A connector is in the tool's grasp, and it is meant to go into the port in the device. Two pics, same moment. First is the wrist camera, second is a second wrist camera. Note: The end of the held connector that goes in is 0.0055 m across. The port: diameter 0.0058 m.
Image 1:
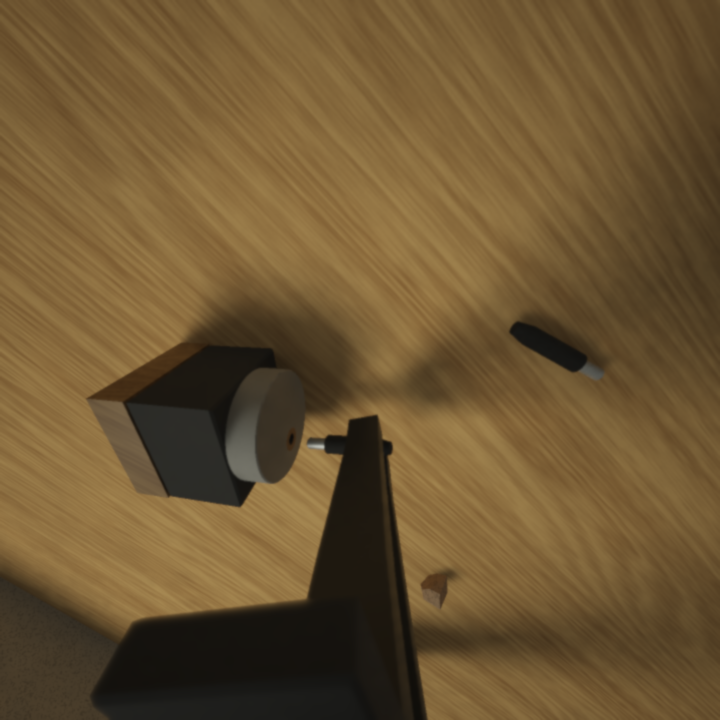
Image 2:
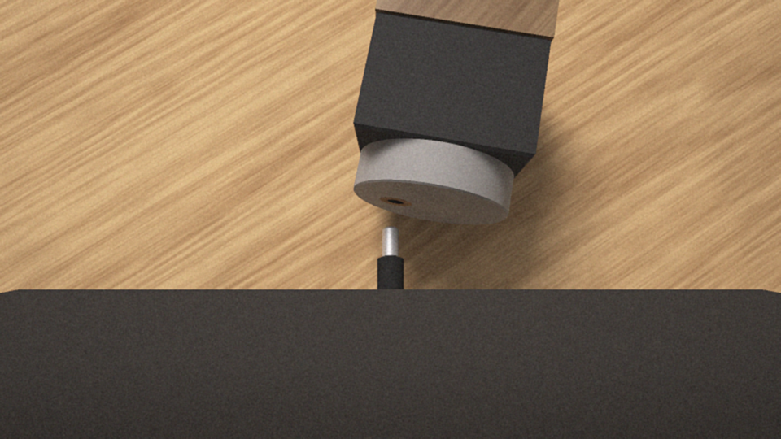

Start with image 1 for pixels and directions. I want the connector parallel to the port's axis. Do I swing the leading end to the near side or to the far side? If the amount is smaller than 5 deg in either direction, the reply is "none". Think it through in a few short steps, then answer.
If it were straight, the connector would be seen about 71° from end-on
It's seen about 58° from end-on
Its back end leans 71 - 58 = 13° to the near side, so its leading end points to the far side
So: Near side
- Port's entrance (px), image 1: (291, 439)
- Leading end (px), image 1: (308, 442)
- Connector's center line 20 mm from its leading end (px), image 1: (345, 445)
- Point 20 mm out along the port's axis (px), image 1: (329, 443)
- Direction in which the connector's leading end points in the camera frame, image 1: [-0.92, 0.05, 0.39]
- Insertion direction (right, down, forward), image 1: [-0.98, -0.05, 0.19]
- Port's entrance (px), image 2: (395, 201)
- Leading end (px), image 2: (390, 227)
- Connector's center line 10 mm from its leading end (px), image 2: (390, 256)
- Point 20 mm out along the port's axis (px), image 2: (384, 258)
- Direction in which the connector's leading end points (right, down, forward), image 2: [0.00, -0.95, 0.32]
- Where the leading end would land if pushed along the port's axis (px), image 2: (395, 200)
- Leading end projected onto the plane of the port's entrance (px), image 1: (290, 440)
